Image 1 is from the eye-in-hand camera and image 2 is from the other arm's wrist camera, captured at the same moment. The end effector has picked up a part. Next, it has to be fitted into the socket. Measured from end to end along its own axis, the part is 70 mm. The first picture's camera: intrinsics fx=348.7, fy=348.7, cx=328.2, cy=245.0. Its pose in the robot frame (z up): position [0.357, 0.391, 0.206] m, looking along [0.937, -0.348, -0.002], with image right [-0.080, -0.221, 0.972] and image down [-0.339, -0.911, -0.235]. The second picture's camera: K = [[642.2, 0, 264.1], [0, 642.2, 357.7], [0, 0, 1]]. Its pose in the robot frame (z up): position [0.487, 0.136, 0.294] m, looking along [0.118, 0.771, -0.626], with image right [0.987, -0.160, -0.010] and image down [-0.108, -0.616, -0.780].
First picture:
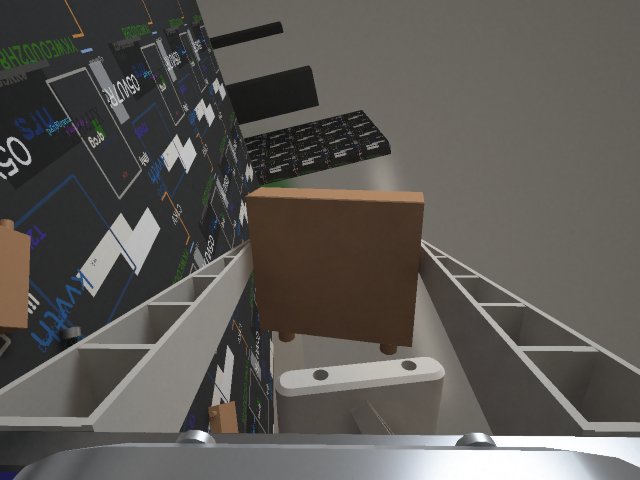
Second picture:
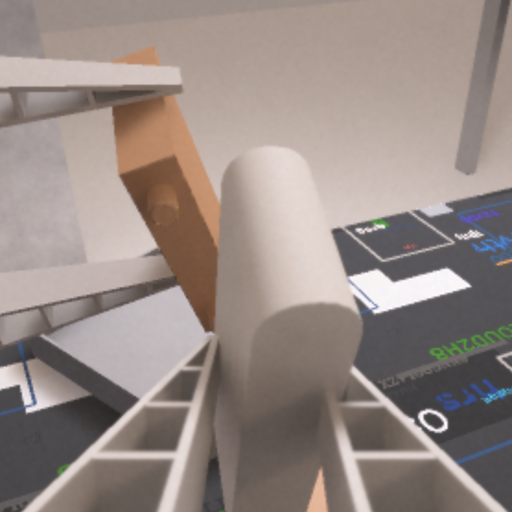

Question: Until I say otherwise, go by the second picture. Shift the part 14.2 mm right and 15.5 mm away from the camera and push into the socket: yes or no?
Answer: No. That move goes the wrong way. Swing the part's back end 2° right, pivoting on its leading end. Roll it 21° counterclockwise, as seen from its back end. Move the part 14.2 mm right and 15.5 mm toward the camera. Then push it straight in.
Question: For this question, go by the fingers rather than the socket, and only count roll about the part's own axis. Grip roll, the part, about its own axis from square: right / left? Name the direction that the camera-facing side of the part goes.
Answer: left
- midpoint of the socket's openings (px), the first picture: (365, 370)
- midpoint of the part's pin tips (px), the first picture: (336, 343)
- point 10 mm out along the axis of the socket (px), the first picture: (366, 354)
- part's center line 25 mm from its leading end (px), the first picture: (335, 296)
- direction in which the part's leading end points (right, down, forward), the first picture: [0.02, 0.93, 0.38]
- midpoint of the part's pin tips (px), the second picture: (196, 277)
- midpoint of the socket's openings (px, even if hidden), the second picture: (255, 297)
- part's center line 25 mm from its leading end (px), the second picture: (185, 222)
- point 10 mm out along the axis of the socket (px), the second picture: (249, 268)
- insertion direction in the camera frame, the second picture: [0.16, 0.77, -0.62]
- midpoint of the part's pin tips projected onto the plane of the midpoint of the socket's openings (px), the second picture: (205, 347)
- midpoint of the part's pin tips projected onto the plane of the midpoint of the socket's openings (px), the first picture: (336, 389)
